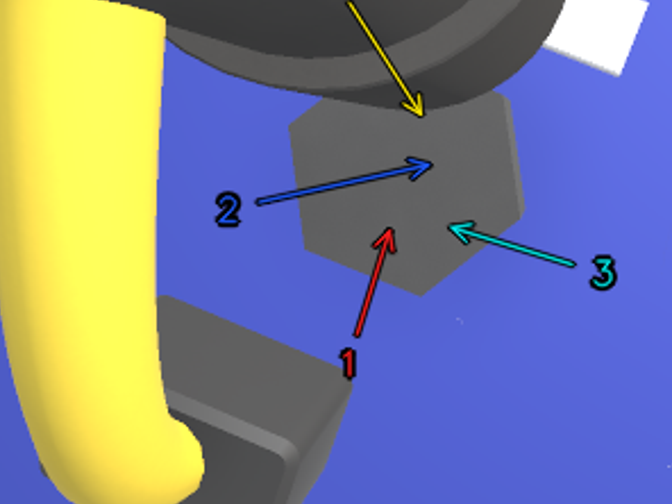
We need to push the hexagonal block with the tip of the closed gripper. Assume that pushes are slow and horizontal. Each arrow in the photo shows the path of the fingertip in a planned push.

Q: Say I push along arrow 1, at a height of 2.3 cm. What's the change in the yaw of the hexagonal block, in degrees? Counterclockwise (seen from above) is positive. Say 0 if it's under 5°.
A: 0
